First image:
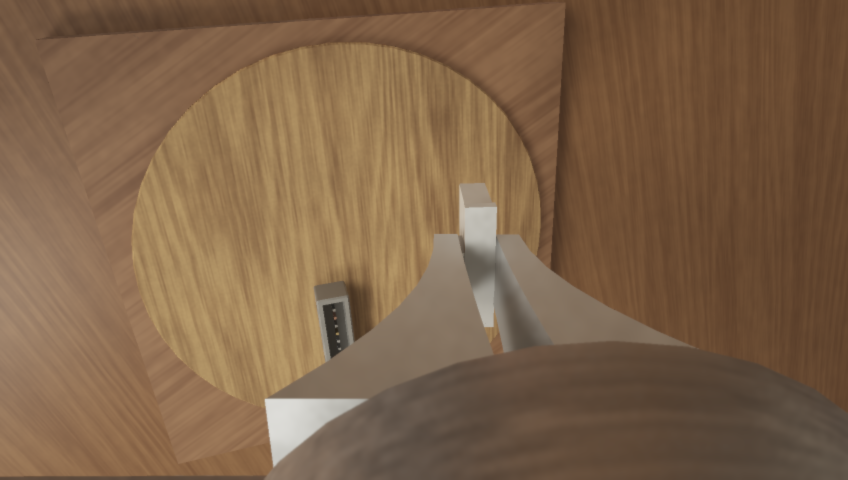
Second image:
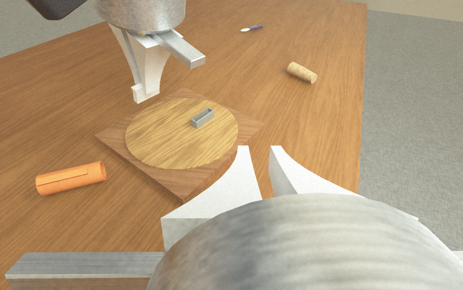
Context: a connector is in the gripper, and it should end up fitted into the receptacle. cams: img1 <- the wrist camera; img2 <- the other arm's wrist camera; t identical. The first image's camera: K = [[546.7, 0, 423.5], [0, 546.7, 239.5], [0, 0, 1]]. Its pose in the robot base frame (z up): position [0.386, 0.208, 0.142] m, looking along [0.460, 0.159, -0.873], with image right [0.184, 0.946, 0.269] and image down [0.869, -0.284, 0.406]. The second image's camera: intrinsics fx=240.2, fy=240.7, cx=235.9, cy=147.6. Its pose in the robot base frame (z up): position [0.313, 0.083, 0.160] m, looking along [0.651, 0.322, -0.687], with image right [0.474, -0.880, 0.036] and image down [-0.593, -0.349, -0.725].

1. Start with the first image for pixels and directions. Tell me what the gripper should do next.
Tilt the connector's rear end 13 degrees to the right and 5 degrees away from the viewer, pivoting on its leading end. Move the connector 38.1 mm to the left and 28.2 mm away from the viewer. Then slide it straight in.
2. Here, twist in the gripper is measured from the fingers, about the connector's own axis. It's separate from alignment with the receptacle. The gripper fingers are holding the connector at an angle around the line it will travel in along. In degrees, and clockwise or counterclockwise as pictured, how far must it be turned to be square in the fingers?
3 degrees, clockwise
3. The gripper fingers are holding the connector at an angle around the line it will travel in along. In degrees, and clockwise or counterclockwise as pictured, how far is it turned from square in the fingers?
3 degrees, counterclockwise
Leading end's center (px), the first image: (471, 235)
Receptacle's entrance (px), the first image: (338, 340)
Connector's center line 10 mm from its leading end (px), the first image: (476, 257)
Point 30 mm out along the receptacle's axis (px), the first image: (356, 418)
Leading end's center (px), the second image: (147, 97)
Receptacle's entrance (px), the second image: (202, 114)
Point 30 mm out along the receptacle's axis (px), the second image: (200, 87)
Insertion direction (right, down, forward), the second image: [-0.04, 0.73, 0.69]
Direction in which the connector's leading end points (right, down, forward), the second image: [-0.22, 0.59, 0.78]
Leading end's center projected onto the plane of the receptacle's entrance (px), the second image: (153, 121)
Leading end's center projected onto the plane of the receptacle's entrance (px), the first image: (434, 192)
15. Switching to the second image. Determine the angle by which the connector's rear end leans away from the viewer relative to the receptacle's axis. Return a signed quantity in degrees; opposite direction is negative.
-12
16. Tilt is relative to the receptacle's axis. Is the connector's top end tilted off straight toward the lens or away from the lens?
Toward the lens, 12 degrees.
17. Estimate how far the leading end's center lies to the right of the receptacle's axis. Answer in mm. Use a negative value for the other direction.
-47.4
